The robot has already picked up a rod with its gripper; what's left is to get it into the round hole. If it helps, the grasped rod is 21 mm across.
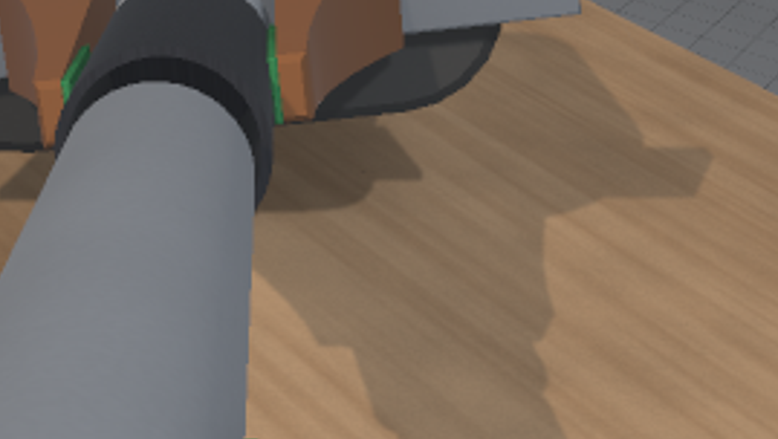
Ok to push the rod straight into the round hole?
Yes. It's lined up and straight, so slide it straight in.
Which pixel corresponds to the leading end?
[157, 177]
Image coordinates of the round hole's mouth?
[163, 153]
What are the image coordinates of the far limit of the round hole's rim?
[140, 243]
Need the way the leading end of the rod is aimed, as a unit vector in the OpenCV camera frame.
[0.01, -0.30, 0.95]
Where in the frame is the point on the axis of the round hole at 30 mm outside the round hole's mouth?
[142, 236]
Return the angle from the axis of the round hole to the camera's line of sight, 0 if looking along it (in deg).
16°
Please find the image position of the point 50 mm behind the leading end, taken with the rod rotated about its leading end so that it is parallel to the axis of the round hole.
[112, 356]
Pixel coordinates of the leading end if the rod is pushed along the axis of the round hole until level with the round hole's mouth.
[163, 153]
